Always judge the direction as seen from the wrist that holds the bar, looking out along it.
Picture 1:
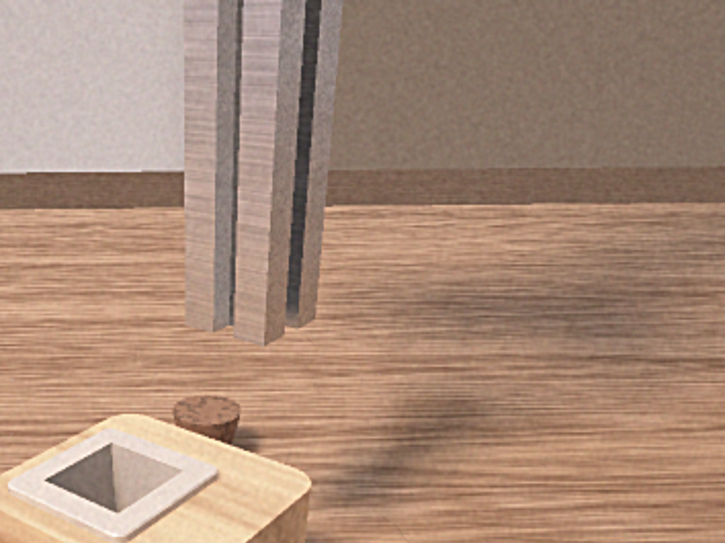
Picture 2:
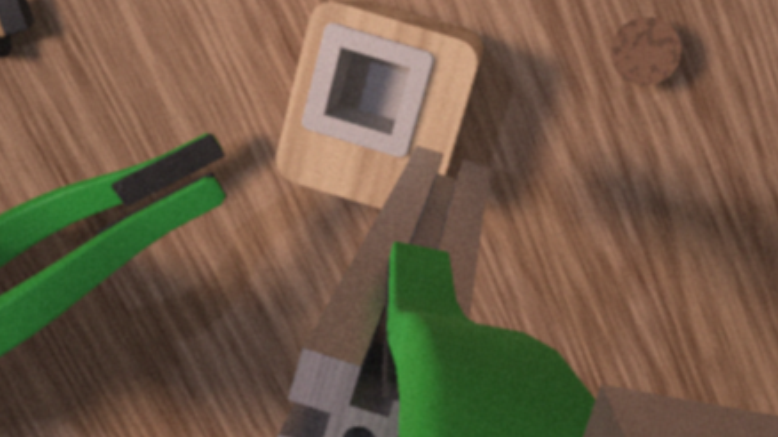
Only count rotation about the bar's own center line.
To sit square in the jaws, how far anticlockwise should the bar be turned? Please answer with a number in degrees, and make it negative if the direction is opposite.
+3
